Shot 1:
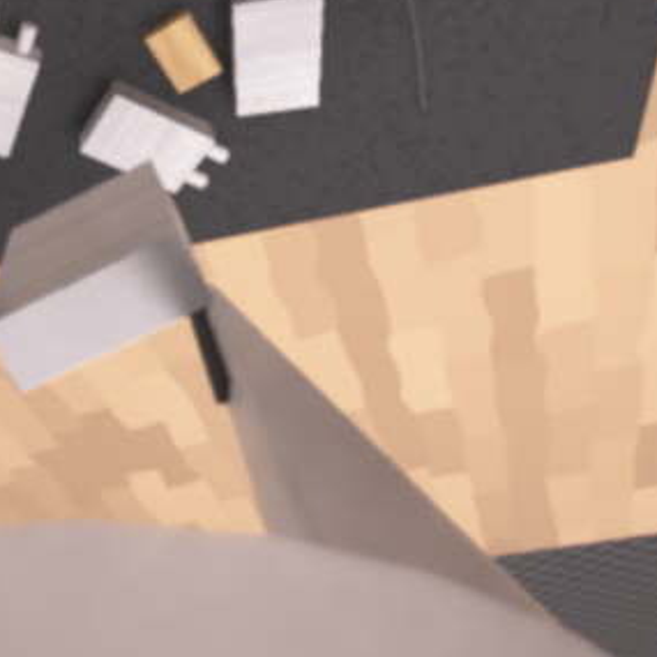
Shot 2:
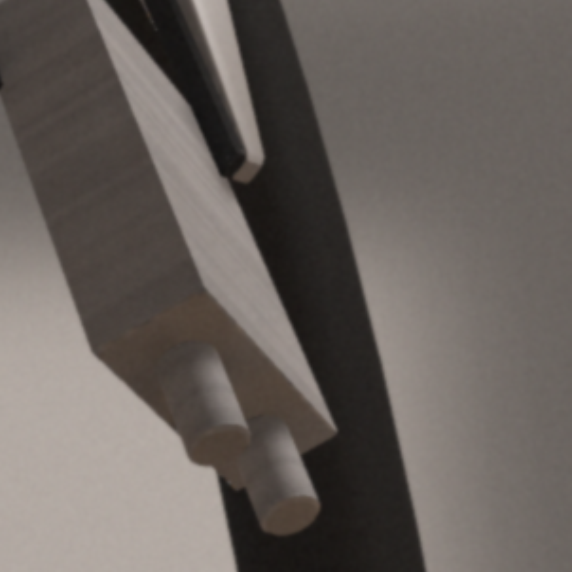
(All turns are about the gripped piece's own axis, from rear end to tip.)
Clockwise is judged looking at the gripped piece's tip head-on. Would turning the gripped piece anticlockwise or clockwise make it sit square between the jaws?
Anticlockwise
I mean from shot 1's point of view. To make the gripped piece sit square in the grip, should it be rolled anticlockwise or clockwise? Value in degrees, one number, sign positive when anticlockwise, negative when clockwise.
-28
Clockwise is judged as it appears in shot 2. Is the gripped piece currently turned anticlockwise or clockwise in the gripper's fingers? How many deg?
Clockwise, 28°
